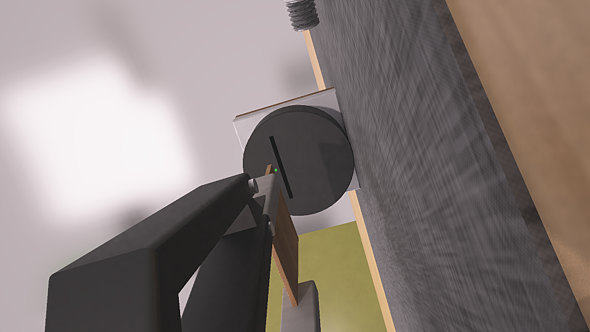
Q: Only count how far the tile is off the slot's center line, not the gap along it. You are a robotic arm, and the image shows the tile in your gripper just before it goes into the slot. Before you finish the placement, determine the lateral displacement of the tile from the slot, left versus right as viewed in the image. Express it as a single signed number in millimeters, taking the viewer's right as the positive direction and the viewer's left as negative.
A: +4 mm
